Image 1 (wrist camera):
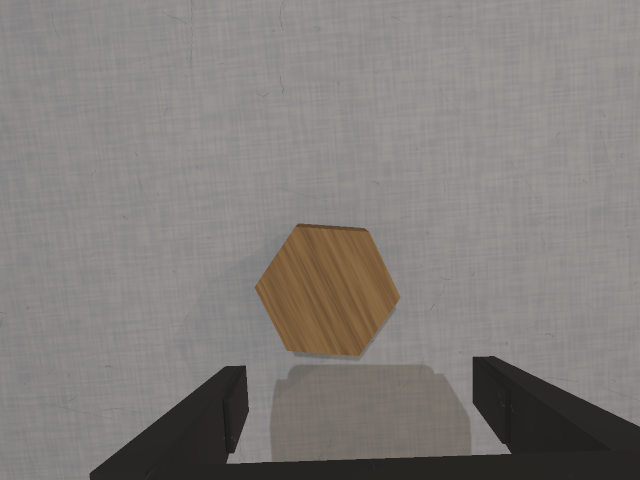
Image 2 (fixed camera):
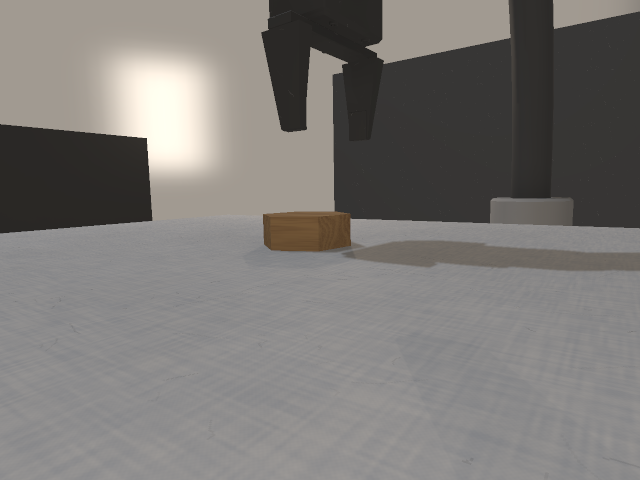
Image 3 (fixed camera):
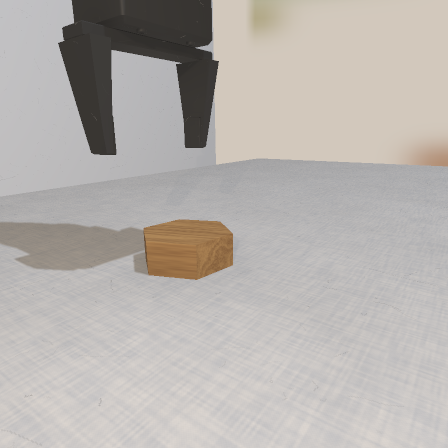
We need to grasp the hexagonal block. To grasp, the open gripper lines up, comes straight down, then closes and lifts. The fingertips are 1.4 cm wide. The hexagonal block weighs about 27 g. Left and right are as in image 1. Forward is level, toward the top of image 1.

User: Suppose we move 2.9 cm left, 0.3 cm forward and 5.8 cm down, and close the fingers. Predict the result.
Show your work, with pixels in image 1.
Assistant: Open fingertips: [206, 316] and [353, 310]
Their height above the table: 1.0 cm
Way in: a finger hits the hexagonal block at [355, 301].
Answer: A finger hits the hexagonal block on the way in.
